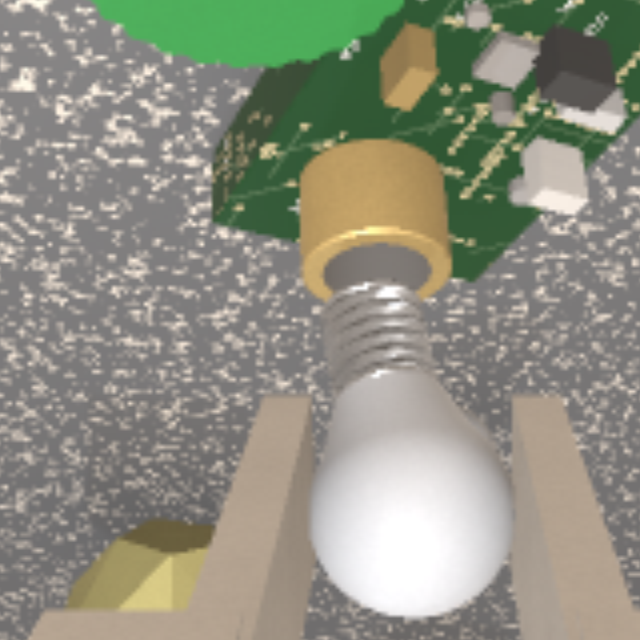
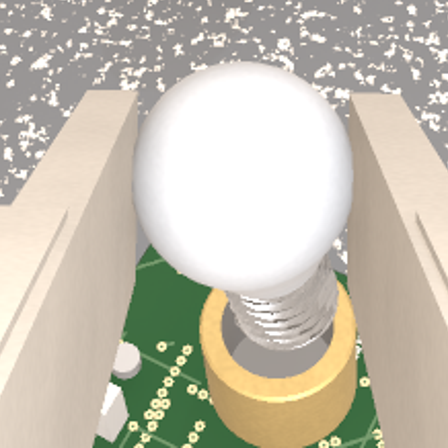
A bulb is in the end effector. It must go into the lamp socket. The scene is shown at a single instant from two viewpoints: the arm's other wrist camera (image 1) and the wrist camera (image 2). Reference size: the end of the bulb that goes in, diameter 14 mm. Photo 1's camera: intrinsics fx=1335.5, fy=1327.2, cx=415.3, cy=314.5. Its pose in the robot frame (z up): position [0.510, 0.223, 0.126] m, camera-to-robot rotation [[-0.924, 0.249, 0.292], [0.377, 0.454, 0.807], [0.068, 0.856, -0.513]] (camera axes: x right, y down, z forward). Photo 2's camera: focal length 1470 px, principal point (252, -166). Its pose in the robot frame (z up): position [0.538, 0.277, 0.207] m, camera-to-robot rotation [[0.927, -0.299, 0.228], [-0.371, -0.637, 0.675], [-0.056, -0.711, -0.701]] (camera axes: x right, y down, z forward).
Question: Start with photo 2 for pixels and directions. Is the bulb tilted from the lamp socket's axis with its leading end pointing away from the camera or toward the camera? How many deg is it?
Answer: toward, 1.0°

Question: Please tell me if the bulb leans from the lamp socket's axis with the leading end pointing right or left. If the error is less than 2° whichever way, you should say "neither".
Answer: right

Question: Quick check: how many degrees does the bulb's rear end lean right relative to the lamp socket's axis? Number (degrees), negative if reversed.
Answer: -7.2

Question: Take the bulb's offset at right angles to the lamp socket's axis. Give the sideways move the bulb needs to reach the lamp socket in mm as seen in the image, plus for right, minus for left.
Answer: -1.4 mm

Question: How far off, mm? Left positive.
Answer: -1.4 mm
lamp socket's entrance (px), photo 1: (377, 273)
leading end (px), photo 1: (368, 306)
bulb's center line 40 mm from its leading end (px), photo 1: (428, 589)
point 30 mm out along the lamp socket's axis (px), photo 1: (390, 477)
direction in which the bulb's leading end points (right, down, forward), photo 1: [-0.19, -0.85, 0.50]
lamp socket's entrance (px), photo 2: (277, 324)
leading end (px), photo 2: (286, 302)
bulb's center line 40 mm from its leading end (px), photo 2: (225, 123)
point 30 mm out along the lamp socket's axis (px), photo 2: (265, 200)
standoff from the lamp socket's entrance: 4.7 mm
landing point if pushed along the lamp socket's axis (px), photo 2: (288, 320)
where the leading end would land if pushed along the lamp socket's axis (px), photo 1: (367, 276)

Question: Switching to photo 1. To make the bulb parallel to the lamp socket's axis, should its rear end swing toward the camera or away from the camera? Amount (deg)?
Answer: toward, 0.5°

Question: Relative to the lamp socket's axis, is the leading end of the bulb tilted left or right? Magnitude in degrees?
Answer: left, 7.3°
